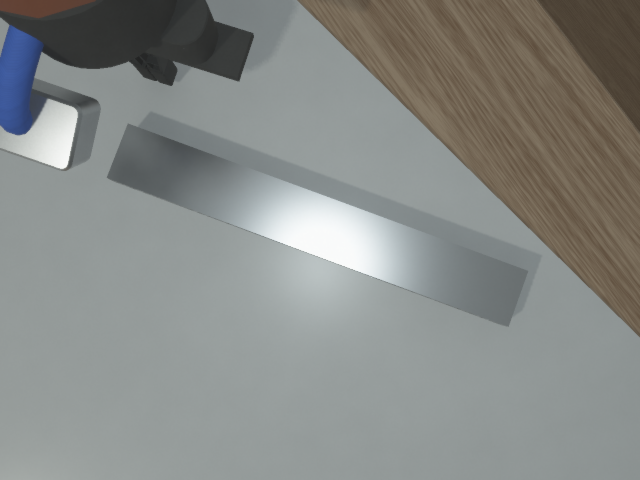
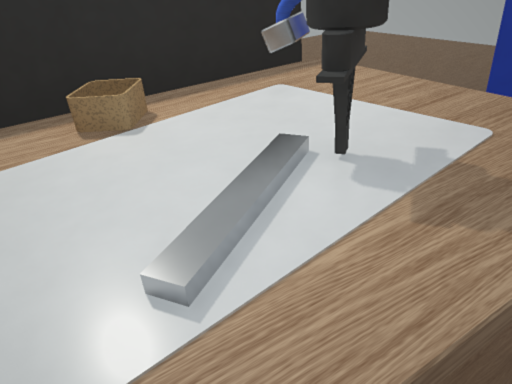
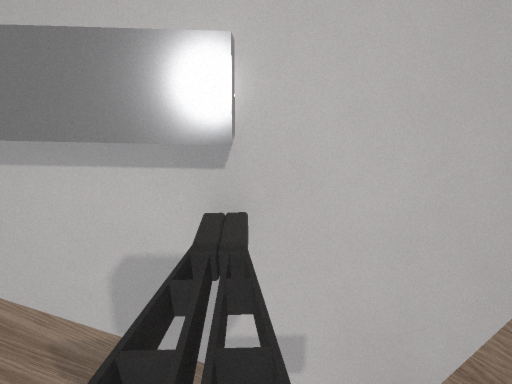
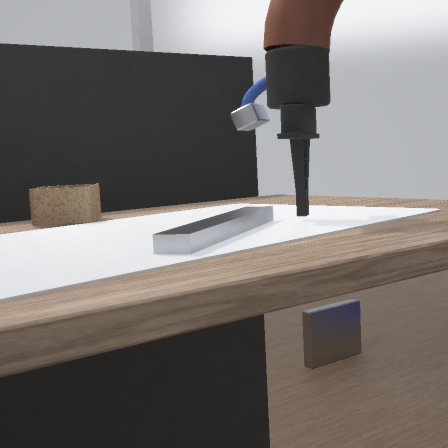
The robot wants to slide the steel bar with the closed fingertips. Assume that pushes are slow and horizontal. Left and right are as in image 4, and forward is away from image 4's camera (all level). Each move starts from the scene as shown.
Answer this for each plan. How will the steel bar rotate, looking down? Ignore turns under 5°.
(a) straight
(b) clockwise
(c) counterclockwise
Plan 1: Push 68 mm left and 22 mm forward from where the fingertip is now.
c
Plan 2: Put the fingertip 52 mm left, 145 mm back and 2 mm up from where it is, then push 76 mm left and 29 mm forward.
b
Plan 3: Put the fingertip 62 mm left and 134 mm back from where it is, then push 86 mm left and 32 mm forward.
b
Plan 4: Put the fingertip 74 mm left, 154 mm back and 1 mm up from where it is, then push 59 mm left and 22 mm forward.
b
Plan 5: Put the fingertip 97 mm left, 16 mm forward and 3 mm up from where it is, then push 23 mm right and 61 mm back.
b
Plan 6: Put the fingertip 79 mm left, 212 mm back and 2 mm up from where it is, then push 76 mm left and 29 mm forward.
b
